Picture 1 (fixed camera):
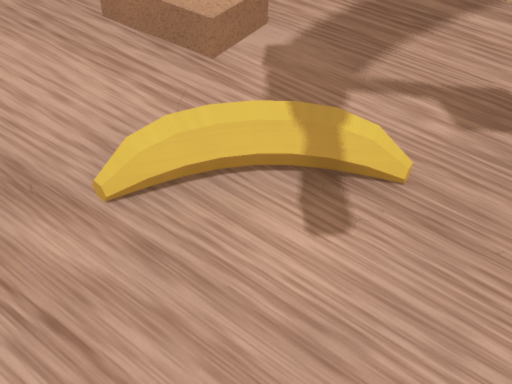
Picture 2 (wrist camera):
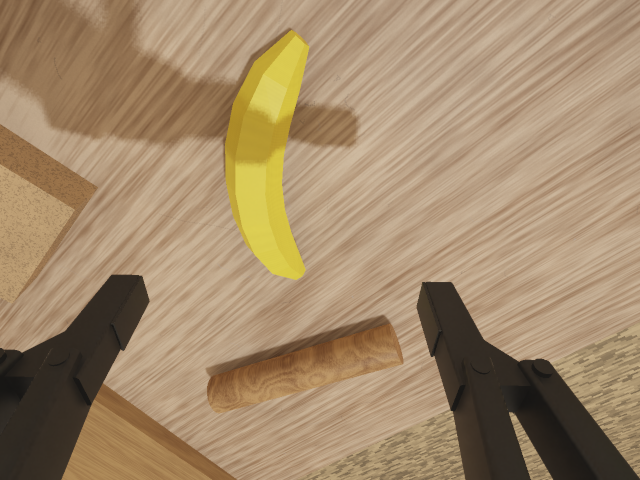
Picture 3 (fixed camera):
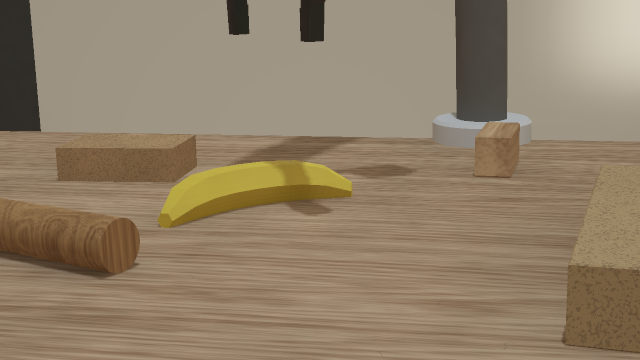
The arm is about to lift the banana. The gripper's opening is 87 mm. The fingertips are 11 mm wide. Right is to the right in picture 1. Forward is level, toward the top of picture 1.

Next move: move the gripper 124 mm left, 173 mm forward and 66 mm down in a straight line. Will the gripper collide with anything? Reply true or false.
false
